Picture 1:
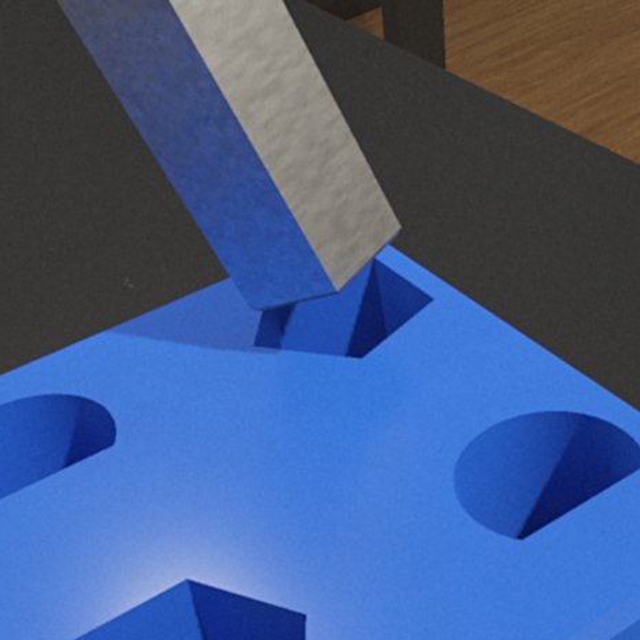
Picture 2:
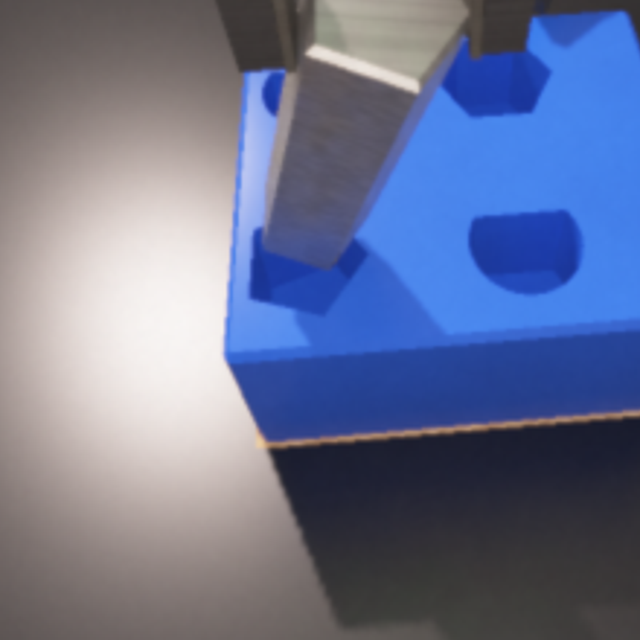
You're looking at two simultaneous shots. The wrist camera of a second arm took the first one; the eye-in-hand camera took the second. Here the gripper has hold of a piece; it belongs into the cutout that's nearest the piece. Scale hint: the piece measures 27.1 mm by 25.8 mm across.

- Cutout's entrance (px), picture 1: (338, 307)
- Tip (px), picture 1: (325, 264)
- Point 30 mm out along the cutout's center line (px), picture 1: (308, 148)
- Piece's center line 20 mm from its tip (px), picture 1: (264, 159)
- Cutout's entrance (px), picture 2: (303, 259)
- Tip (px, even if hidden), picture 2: (310, 218)
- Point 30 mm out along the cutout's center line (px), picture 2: (287, 193)
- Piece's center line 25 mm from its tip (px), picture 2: (323, 182)
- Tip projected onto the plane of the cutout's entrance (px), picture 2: (315, 242)
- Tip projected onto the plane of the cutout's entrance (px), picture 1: (336, 325)

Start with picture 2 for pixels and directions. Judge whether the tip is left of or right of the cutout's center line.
Right

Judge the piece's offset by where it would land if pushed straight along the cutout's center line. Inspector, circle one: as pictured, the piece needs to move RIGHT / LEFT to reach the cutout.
Left

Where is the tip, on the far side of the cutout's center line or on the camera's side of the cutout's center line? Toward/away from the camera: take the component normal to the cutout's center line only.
Far side

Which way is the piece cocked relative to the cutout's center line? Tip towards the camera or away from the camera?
Away

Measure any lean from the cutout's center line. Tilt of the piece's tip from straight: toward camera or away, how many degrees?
Away, 16°

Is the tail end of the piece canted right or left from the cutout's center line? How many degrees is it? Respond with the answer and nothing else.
10 degrees right

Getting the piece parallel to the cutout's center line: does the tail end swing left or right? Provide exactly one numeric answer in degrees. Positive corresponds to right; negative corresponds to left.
-10

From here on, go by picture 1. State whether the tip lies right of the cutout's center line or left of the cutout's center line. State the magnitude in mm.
0.9 mm left
